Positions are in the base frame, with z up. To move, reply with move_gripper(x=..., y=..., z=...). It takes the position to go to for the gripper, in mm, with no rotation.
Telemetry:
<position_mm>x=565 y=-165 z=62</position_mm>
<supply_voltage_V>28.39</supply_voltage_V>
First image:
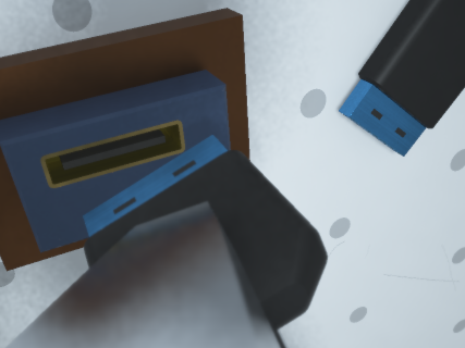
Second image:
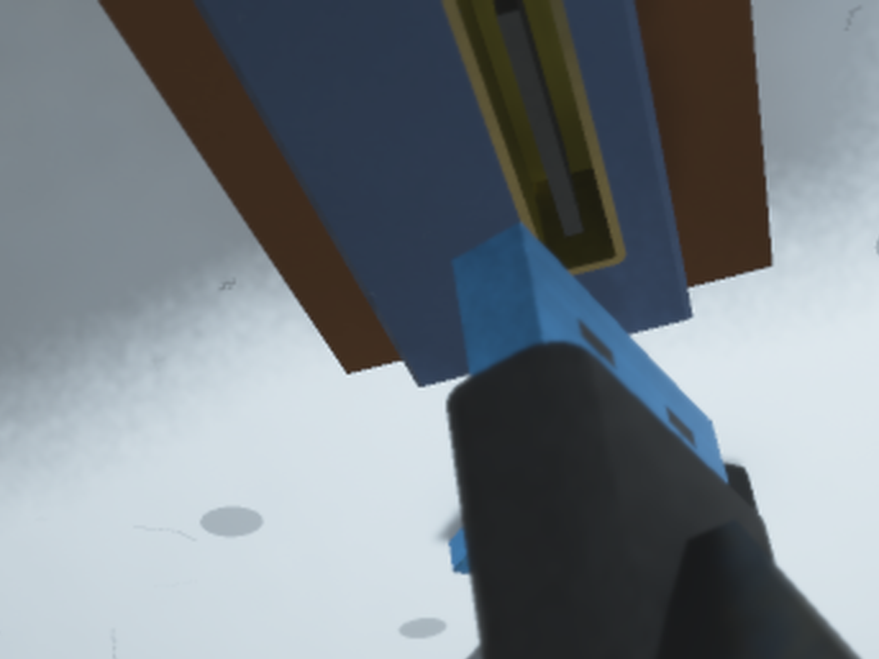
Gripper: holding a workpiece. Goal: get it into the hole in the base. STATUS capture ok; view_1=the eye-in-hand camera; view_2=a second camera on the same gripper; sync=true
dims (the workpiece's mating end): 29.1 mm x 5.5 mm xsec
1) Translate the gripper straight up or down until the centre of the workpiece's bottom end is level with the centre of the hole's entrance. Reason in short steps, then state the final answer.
Now at x=565 y=-165 z=62
Move by x=0 y=0 z=-18
x: 565 + 0 = 565
y: -165 + 0 = -165
z: 62 - 18 = 44
Answer: move_gripper(x=565, y=-165, z=44)
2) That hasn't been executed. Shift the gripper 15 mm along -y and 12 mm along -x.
move_gripper(x=553, y=-180, z=62)
